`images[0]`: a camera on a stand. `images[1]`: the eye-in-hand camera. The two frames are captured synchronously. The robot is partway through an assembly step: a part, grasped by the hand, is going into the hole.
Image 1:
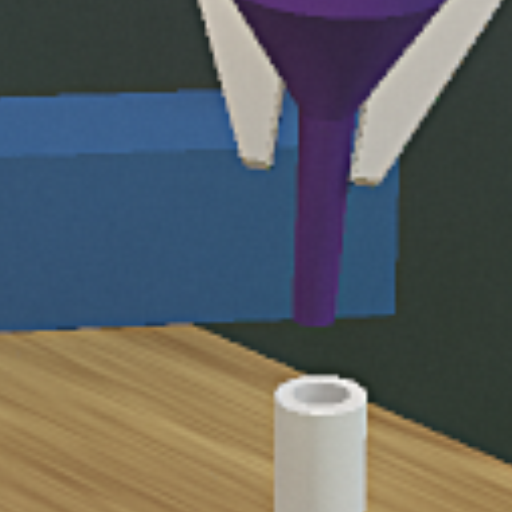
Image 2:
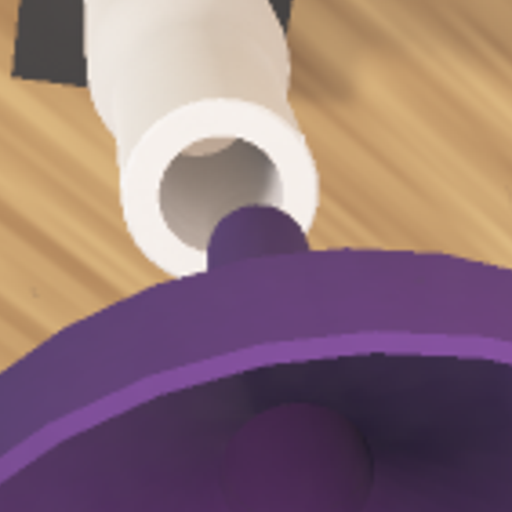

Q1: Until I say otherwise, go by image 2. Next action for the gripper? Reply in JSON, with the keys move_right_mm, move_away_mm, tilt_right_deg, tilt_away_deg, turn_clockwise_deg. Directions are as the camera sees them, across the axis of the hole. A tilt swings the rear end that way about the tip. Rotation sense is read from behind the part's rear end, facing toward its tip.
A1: {"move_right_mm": -1.9, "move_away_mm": 0.2, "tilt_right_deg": 2, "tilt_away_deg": 4, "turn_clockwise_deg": 0}
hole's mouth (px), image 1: (320, 393)
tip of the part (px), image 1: (313, 317)
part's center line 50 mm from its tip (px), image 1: (328, 88)
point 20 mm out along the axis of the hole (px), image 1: (322, 304)
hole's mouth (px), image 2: (221, 195)
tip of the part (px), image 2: (257, 253)
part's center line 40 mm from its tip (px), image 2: (290, 438)
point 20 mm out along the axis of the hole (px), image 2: (240, 272)
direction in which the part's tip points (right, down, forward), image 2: [-0.09, -0.34, 0.94]
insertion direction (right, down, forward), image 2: [-0.14, -0.40, 0.91]
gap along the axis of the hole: 17.3 mm
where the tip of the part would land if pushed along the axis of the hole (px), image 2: (239, 189)
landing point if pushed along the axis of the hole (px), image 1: (312, 394)
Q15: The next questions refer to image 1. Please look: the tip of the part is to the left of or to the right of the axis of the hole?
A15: left
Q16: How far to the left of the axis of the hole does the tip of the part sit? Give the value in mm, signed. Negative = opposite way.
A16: 1.8
